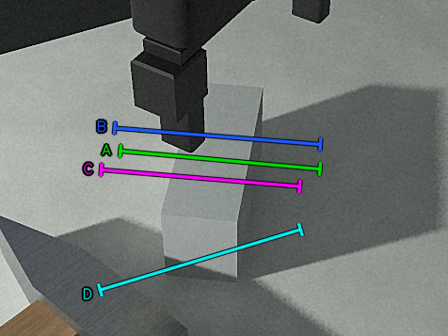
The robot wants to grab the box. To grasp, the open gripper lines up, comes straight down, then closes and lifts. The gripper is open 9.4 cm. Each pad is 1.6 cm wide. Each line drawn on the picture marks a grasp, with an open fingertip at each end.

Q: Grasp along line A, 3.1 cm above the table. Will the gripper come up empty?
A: No.
